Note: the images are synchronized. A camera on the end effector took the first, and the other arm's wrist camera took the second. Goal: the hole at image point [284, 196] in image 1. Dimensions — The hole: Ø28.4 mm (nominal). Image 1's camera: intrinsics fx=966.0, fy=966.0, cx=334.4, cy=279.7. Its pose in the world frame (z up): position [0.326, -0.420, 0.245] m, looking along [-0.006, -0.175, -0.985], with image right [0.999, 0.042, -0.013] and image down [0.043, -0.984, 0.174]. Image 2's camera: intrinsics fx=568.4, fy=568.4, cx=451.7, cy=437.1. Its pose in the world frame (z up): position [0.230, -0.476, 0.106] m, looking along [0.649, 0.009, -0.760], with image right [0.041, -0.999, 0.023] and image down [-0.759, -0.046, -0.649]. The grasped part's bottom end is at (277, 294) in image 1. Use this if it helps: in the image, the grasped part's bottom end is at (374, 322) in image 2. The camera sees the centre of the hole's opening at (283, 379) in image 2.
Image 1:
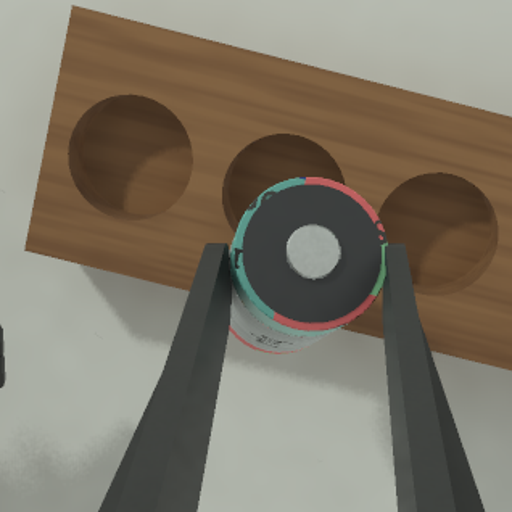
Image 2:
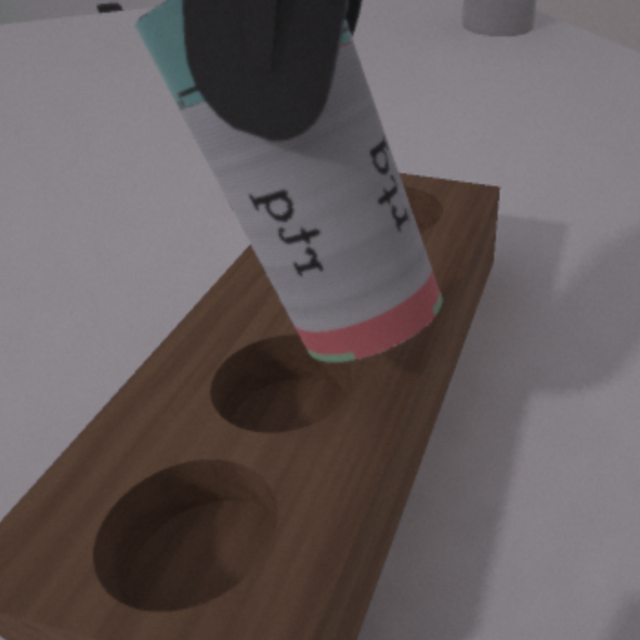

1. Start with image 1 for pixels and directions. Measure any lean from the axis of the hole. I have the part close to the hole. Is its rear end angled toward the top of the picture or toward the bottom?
Top
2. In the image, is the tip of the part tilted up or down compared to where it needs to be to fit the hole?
down
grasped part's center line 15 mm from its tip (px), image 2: (340, 244)
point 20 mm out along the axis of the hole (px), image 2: (260, 297)
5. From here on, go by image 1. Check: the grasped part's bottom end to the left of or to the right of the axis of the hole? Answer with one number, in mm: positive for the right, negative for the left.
-0.6
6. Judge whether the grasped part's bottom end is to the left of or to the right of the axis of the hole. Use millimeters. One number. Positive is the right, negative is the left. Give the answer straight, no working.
-0.6
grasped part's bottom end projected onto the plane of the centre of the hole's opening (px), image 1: (282, 281)
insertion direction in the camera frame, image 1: [0.01, -0.17, 0.98]
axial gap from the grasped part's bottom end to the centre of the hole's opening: 15.3 mm
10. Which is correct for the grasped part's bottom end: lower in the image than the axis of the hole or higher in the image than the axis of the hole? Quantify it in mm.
19.7 mm lower
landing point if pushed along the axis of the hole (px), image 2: (380, 383)
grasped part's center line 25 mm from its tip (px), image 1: (292, 276)
